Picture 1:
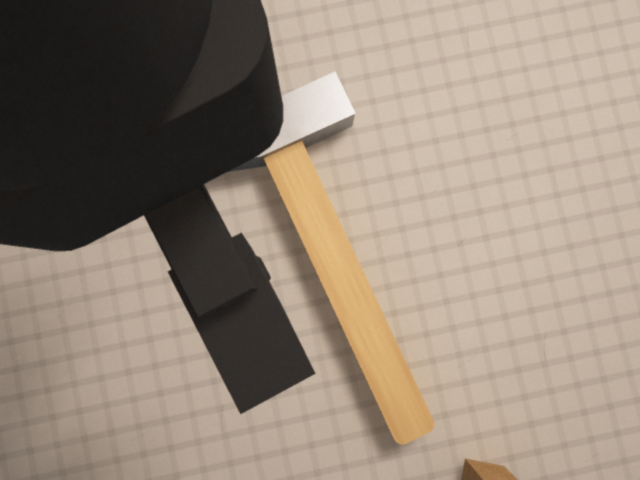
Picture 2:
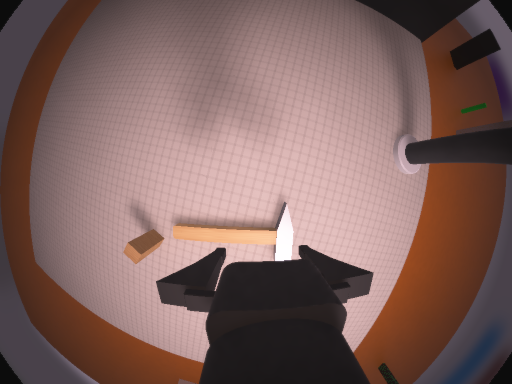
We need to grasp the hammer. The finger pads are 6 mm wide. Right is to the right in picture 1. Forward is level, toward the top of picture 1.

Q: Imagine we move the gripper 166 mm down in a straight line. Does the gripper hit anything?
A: Yes
